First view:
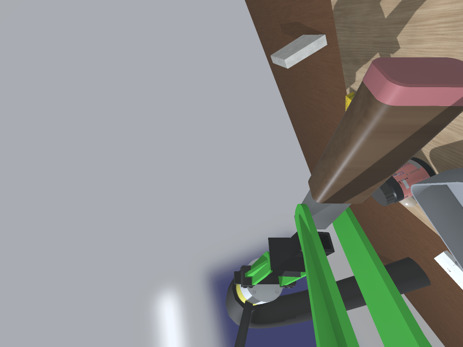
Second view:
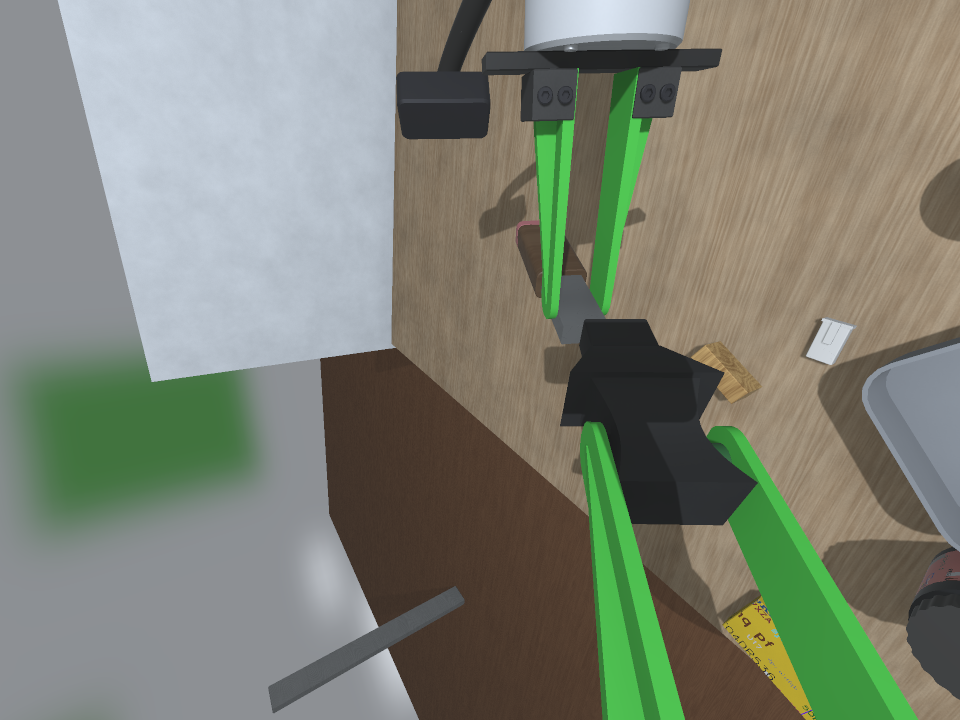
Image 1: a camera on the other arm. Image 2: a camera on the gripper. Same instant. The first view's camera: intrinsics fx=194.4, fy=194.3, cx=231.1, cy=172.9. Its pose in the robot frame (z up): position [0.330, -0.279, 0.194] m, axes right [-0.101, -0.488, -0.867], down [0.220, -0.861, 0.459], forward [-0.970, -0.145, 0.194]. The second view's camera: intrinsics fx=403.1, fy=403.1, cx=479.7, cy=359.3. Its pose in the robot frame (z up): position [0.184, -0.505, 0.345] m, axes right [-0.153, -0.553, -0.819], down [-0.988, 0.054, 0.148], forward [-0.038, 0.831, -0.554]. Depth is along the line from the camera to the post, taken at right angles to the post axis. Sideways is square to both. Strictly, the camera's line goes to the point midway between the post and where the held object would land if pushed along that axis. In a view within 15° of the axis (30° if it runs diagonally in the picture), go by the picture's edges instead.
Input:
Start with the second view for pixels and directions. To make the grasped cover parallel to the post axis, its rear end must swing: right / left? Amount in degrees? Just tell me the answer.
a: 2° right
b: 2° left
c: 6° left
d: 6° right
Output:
d

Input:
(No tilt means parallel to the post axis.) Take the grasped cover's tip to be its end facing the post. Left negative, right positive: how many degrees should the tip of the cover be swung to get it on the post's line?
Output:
-6°

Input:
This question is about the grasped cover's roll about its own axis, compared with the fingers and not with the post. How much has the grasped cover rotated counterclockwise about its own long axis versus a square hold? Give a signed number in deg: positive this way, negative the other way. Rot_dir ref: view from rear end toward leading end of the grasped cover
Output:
2

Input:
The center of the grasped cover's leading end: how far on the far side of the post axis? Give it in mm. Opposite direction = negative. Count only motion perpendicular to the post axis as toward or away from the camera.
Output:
-5.5

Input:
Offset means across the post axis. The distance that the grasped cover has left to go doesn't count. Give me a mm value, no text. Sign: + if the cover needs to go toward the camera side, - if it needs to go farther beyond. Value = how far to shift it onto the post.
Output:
-5.5

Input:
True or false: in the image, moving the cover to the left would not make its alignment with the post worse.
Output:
True

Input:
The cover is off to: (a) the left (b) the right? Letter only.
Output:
b
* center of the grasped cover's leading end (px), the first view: (315, 240)
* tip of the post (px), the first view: (309, 222)
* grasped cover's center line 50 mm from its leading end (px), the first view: (293, 256)
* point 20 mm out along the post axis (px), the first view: (302, 231)
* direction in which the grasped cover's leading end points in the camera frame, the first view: [0.12, -0.60, -0.79]
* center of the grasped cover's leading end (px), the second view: (611, 333)
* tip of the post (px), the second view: (584, 333)
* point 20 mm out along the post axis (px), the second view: (597, 360)
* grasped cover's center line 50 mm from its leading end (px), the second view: (642, 416)
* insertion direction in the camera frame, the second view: [-0.10, -0.66, 0.74]
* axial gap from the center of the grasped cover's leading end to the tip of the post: 13.6 mm
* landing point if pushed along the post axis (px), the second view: (602, 316)
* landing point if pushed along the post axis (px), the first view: (322, 235)

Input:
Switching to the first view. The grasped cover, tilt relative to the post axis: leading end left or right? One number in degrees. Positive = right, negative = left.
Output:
5

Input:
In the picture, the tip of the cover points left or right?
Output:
right
